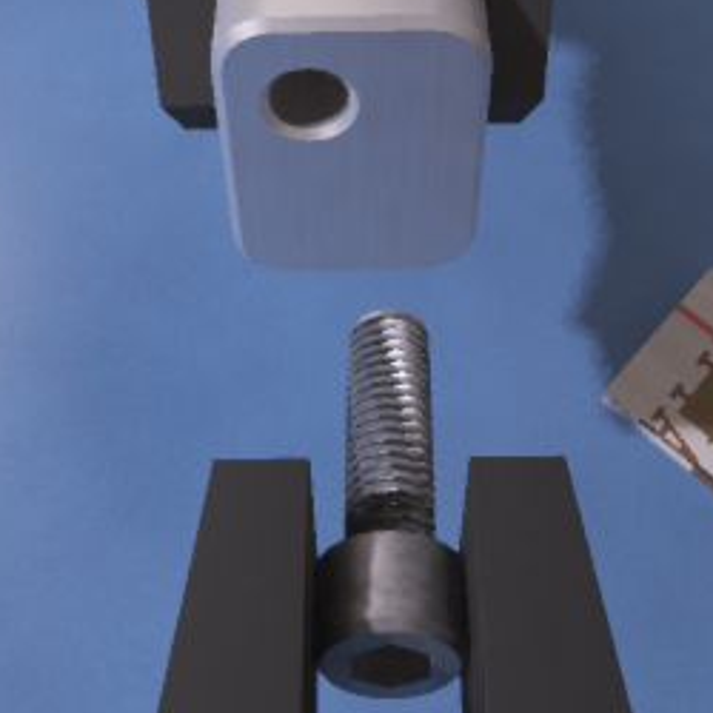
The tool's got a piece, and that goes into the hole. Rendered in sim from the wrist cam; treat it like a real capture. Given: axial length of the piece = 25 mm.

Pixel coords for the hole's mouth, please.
(309, 105)
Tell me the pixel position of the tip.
(388, 334)
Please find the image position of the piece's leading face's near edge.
(389, 307)
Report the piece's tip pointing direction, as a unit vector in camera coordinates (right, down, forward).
[0.00, -0.66, 0.75]
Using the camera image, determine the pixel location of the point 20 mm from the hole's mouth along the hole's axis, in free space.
(306, 284)
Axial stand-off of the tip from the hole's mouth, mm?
26.1 mm
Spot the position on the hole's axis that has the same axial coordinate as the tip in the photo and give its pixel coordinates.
(305, 350)
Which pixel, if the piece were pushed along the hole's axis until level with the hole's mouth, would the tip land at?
(378, 90)
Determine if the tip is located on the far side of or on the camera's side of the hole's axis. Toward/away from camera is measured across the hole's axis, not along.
Camera's side
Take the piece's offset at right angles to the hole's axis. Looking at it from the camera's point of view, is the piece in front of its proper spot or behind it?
front
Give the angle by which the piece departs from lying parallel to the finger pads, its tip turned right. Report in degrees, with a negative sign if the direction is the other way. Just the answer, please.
+1
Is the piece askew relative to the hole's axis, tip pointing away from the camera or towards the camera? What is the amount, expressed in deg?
Away, 5 degrees
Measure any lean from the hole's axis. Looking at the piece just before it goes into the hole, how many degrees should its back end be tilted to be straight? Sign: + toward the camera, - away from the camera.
-5°
